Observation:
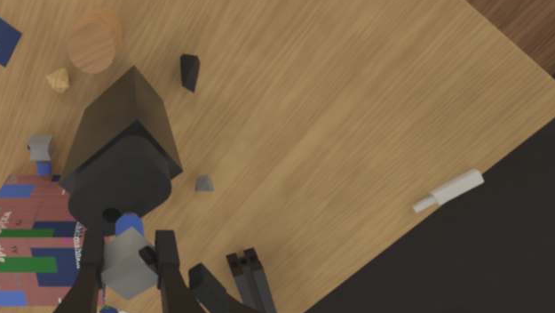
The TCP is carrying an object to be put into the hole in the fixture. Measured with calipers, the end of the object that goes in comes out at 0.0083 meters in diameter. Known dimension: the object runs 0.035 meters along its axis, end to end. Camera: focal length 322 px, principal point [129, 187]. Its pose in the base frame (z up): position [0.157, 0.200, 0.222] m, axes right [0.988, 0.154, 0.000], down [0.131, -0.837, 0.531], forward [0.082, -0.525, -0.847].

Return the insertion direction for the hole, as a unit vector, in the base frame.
[0.00, 0.00, -1.00]

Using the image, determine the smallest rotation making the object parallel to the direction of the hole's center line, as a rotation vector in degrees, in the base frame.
[0, 0, 0]

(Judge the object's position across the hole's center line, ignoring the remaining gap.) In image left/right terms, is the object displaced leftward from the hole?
No

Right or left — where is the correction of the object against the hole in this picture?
Left

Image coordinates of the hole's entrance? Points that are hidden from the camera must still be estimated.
[111, 215]

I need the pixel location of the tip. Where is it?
[129, 218]

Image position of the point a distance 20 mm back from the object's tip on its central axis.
[129, 249]

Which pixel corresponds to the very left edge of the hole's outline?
[102, 215]

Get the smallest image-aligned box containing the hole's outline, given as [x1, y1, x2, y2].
[102, 207, 121, 223]

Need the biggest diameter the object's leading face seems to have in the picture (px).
17

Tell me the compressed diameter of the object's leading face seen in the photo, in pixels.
14

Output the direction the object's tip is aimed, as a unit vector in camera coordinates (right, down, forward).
[0.00, -0.53, 0.85]

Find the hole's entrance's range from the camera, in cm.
14.9 cm

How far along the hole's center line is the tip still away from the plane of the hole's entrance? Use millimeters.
2 mm

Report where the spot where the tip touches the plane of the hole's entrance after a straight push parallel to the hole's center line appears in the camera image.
[129, 215]

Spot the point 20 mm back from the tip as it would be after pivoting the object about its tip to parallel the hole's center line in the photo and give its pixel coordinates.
[129, 249]
